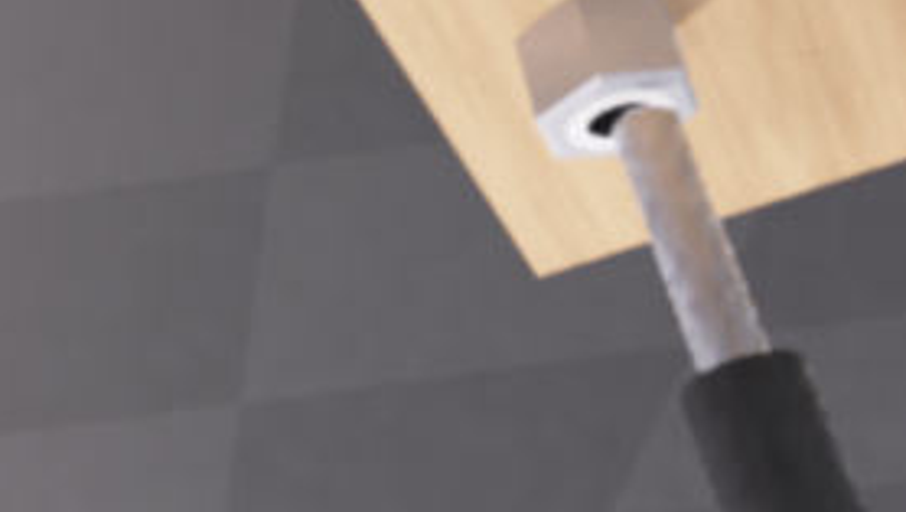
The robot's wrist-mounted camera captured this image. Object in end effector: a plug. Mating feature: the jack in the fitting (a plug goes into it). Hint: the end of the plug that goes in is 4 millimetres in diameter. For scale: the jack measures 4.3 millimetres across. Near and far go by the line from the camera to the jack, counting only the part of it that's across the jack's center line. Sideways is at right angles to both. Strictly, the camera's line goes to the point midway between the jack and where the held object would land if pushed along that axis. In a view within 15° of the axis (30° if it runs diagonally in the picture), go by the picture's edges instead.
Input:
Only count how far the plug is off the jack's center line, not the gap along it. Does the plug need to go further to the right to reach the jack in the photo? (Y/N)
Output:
N
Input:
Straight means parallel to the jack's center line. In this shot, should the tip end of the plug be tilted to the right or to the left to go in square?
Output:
It should be tilted to the right.
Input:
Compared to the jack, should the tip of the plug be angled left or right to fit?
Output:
Right.
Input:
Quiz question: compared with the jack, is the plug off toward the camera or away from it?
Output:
Toward it
